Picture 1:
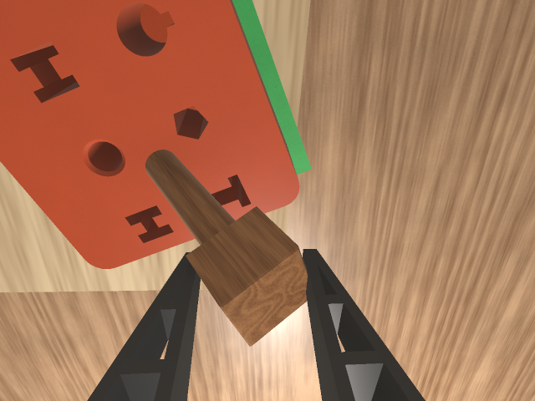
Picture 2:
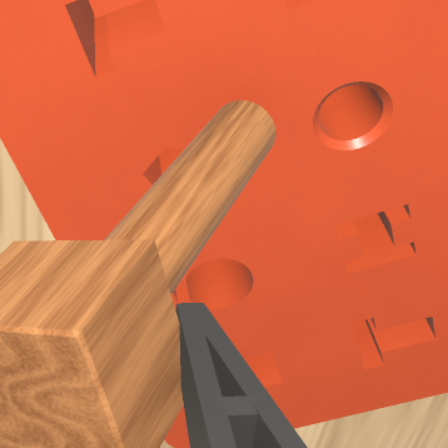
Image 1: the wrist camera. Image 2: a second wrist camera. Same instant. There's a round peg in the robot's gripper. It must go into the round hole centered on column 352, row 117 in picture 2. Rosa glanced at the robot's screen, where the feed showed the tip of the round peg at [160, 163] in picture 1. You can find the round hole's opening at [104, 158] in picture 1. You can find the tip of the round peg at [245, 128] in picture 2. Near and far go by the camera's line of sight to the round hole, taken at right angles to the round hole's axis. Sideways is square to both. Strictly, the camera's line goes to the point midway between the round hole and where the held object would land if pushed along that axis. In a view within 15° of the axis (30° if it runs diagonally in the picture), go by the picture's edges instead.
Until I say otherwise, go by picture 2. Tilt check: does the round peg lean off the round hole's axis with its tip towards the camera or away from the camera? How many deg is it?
away, 18.2 degrees
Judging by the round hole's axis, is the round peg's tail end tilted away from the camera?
no
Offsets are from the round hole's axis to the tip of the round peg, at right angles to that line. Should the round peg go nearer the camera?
No
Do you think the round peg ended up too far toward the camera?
Yes
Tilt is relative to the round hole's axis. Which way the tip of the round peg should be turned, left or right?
It should be turned to the left.
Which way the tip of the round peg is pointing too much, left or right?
It points too much to the right.
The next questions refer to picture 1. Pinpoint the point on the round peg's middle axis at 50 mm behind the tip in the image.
[217, 232]
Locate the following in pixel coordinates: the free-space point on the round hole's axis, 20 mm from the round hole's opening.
[86, 181]
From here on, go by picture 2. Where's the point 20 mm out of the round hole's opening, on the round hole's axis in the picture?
[383, 172]
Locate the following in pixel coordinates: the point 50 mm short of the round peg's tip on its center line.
[139, 264]
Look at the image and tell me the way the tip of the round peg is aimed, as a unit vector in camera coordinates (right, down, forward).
[0.46, -0.48, 0.75]
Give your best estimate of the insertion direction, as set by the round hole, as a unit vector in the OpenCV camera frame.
[-0.02, -0.60, 0.80]
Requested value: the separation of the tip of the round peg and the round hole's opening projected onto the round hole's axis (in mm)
5.6 mm
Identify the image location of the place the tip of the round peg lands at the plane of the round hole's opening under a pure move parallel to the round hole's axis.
[240, 114]
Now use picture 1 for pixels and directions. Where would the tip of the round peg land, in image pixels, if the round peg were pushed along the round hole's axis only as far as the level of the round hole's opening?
[163, 158]
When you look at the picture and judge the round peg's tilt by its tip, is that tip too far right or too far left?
The tip is too far left.
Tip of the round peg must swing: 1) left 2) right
2
